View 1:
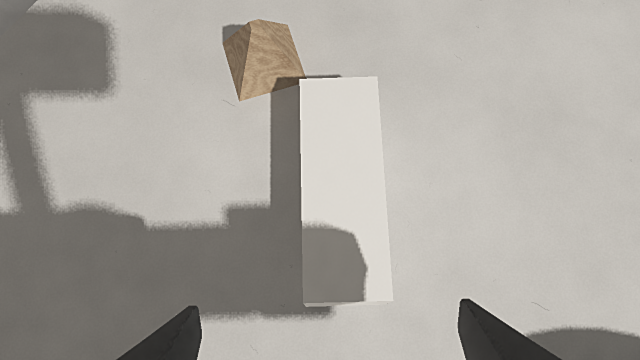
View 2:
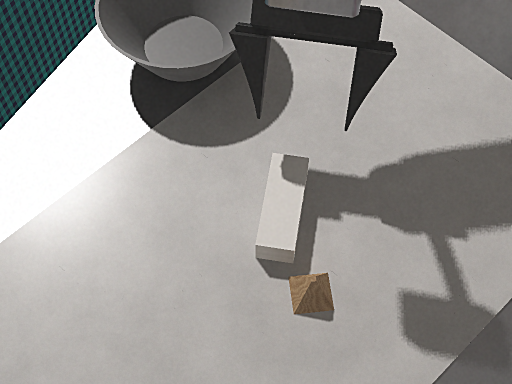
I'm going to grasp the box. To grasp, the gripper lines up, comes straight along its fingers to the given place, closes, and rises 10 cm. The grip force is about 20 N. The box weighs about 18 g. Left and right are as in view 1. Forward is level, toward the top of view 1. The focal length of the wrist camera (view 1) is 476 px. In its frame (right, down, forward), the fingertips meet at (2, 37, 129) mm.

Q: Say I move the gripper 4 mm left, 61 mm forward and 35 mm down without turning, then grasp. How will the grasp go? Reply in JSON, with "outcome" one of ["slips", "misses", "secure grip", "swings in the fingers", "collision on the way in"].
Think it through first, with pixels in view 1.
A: Open fingertips: (225, 155) and (410, 150)
Their height above the table: 31 mm
Way in: clear.
Between the pads: nothing. They close 4 mm short of it.
Answer: {"outcome": "misses"}
